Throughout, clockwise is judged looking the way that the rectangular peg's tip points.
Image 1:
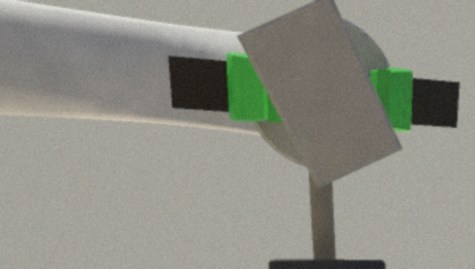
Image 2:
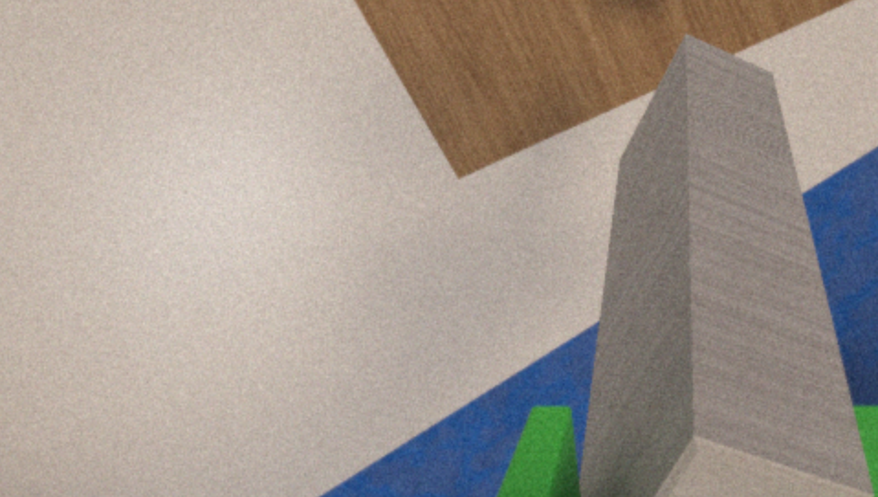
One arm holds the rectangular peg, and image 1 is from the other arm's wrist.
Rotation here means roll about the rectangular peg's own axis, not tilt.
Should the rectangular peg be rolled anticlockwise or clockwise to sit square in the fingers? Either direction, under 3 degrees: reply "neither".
anticlockwise
